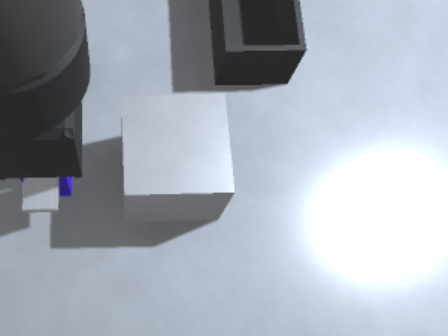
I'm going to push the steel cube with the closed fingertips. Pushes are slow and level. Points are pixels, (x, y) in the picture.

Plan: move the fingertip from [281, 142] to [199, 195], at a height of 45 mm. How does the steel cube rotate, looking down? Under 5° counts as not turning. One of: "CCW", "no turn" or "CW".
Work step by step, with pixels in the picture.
In the picture, it goes mostly left.
The center of mass is at [171, 161]. Projected to the push's height, it's at [173, 153].
The push's line passes below the center of mass.
Pushing left, below the center of mass, turns it clockwise.
Answer: CW
